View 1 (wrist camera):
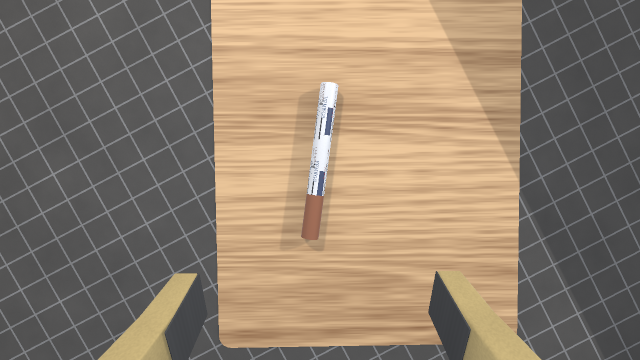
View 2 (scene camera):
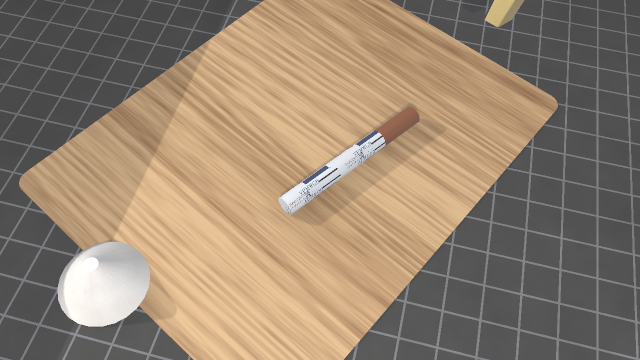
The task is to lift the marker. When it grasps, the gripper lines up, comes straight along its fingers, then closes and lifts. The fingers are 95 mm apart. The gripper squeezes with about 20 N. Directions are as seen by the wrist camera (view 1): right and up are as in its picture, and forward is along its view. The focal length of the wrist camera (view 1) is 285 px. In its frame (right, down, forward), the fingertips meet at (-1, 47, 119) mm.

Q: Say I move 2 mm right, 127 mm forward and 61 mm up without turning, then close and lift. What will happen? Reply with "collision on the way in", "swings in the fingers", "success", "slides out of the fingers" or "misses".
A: misses

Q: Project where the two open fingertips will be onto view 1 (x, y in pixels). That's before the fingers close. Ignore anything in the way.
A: (266, 163) and (376, 163)

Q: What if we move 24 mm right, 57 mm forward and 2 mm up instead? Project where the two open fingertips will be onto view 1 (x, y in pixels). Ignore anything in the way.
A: (280, 254) and (434, 252)

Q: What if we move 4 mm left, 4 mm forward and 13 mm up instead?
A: (197, 260) and (417, 258)

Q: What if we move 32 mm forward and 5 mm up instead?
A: (228, 261) and (407, 259)

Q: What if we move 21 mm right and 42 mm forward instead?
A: (271, 264) and (439, 262)
